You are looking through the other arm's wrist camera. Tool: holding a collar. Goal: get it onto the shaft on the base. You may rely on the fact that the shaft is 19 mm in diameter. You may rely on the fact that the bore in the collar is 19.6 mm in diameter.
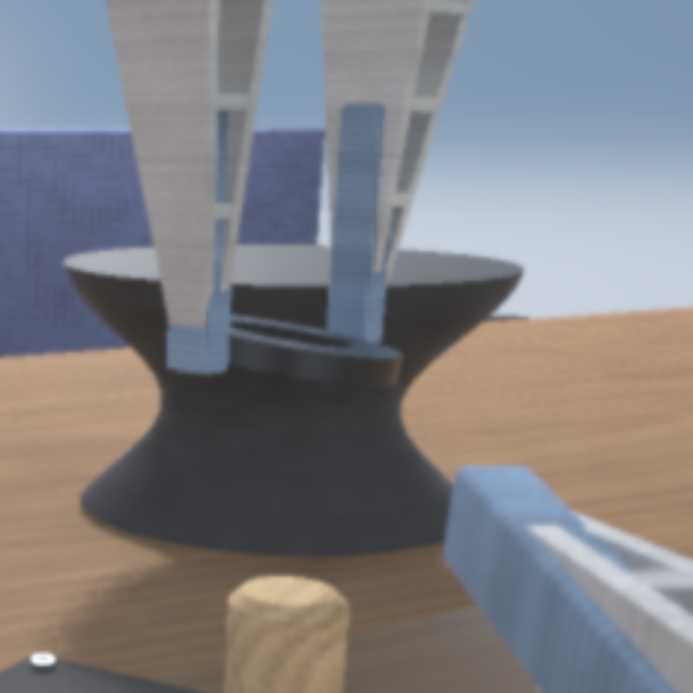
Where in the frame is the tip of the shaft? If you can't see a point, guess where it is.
[288, 590]
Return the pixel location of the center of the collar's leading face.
[280, 362]
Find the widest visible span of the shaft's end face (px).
95 px
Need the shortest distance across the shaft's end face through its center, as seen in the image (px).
28 px
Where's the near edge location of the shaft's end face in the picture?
[288, 604]
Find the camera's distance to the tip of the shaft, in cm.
23.8 cm
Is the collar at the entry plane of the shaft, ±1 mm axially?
no
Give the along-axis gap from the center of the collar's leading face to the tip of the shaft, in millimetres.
37 mm
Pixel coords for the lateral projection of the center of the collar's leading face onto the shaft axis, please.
[302, 358]
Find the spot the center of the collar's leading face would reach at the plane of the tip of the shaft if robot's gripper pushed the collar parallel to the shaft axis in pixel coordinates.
[267, 598]
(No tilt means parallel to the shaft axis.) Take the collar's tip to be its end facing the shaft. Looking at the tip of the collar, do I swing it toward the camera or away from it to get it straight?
Away
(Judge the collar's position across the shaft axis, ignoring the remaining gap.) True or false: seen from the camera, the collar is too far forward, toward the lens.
True
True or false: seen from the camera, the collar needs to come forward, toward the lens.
False
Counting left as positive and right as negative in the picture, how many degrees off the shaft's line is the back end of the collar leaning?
-9°
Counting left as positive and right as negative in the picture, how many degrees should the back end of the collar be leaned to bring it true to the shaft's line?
9°
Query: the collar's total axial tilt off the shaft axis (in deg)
9°
